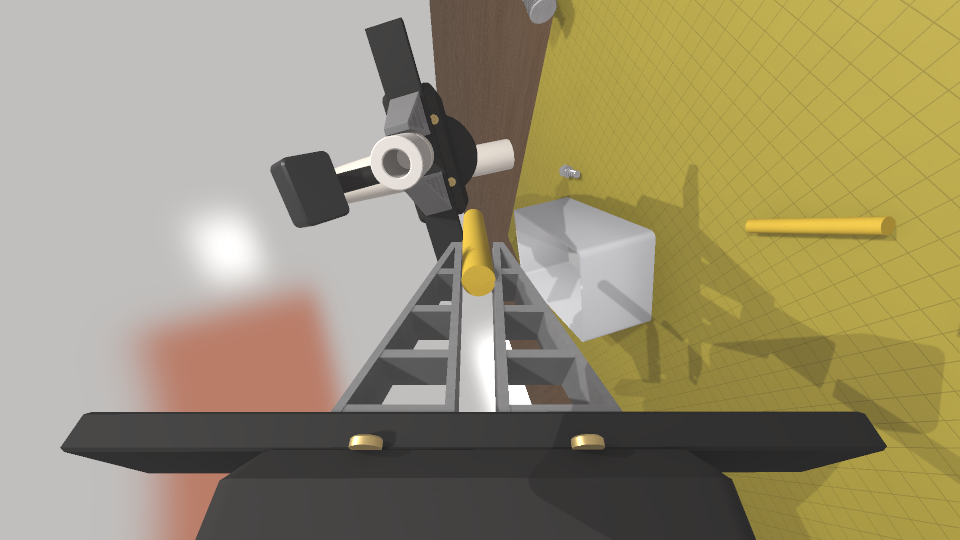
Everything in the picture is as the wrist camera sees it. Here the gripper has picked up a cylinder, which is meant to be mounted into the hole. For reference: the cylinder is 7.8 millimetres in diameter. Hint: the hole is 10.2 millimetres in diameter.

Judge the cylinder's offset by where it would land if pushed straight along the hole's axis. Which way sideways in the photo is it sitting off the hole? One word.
right
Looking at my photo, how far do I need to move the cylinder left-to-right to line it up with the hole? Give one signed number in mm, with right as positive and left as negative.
-28.1 mm
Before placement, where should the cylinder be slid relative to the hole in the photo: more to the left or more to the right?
It should be slid more to the left.
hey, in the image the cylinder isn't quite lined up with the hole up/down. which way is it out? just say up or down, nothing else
down
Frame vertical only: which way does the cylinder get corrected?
Toward the top
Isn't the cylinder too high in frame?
No
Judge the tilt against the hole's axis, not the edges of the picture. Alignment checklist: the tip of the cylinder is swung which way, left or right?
left
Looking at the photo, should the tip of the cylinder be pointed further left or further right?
It should be pointed further right.
